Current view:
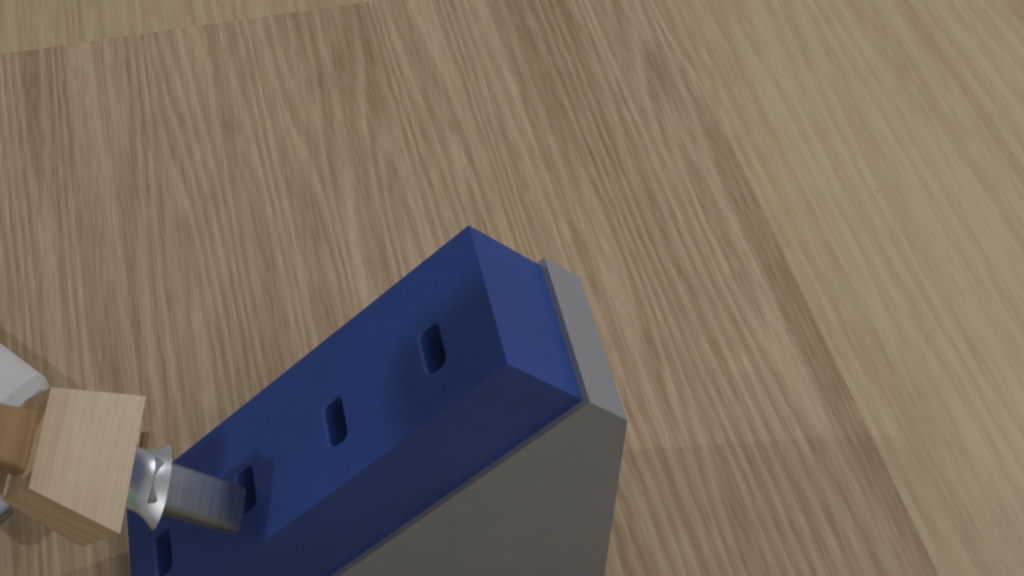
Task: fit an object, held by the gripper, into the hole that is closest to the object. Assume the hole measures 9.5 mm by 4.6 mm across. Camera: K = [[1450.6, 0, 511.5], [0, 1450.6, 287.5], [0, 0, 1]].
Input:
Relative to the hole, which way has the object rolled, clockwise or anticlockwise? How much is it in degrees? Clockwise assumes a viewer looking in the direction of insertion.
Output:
20 degrees clockwise
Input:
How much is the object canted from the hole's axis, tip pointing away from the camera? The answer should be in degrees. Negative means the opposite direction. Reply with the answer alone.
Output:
-5
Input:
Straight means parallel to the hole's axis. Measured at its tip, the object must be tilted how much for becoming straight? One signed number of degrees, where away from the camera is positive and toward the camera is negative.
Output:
+5°
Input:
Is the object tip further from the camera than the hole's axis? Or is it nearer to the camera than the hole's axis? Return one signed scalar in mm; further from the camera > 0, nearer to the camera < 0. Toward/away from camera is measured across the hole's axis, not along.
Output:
-3.3
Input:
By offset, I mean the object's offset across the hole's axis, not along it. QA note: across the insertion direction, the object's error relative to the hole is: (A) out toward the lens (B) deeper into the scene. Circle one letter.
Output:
A
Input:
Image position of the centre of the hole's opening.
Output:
(245, 489)
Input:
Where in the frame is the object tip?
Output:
(237, 510)
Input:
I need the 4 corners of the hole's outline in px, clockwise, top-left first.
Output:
(234, 475), (250, 463), (255, 504), (240, 516)
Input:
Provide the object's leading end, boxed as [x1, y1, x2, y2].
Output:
[227, 486, 246, 535]
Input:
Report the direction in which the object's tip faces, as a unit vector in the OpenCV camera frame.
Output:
[0.71, 0.36, 0.60]
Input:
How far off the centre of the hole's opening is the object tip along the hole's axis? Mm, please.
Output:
2.5 mm
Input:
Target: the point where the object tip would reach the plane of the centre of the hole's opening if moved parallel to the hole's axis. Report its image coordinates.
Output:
(247, 514)
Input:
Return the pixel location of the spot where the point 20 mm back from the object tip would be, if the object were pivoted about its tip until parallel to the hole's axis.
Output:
(151, 483)
